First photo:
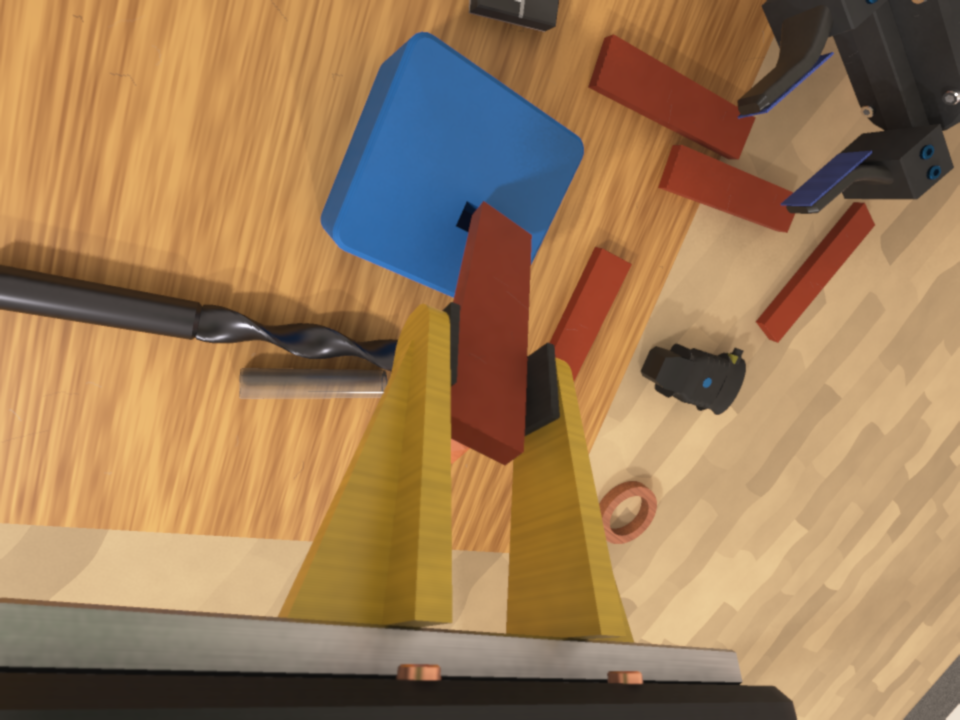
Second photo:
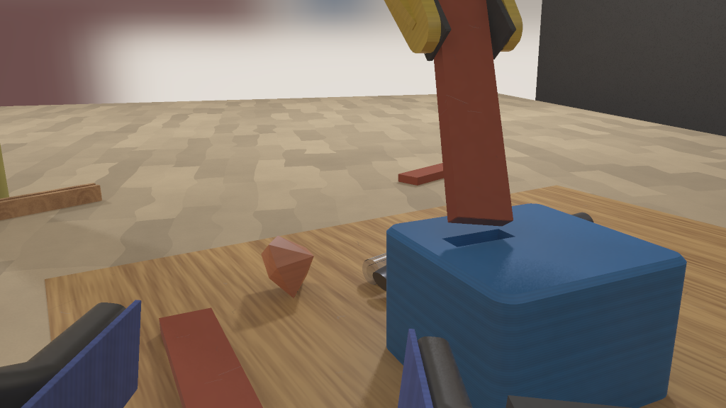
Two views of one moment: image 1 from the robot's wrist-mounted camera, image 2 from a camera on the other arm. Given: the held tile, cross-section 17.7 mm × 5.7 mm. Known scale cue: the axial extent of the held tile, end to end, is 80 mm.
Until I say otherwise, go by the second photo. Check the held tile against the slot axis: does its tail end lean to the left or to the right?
Left
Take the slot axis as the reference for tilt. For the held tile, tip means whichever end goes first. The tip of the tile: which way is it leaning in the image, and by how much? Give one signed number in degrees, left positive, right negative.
-8°
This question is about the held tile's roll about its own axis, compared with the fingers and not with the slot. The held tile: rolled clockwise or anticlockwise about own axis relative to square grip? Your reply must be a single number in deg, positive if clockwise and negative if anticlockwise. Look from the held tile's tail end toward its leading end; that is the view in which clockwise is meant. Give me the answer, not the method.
1
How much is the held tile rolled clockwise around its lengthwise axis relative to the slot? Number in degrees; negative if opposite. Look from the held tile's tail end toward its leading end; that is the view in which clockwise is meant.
5
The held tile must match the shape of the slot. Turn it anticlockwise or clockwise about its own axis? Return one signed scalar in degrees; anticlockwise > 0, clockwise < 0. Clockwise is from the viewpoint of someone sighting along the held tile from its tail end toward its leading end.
5
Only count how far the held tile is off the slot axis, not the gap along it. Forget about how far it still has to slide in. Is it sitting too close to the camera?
Yes
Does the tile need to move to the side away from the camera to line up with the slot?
Yes
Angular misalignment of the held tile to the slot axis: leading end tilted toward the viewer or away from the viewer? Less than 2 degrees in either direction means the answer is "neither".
Toward
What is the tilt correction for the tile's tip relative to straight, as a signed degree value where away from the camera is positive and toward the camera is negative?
+33°
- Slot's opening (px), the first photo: [488, 228]
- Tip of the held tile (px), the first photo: [502, 224]
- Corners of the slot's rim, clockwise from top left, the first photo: [466, 200], [520, 229], [509, 253], [455, 226]
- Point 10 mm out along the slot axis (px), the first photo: [502, 231]
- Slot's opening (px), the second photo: [478, 237]
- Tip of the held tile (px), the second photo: [480, 221]
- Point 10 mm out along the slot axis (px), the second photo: [480, 204]
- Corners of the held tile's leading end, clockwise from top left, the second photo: [447, 222], [457, 217], [513, 221], [502, 226]
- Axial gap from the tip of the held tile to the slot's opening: 5 mm
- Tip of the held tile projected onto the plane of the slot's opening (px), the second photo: [479, 240]
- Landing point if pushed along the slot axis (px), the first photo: [495, 223]
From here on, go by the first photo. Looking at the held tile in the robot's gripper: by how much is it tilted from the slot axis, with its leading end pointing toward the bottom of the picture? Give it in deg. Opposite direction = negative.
-28
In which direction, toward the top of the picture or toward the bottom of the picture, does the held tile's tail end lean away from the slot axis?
Down
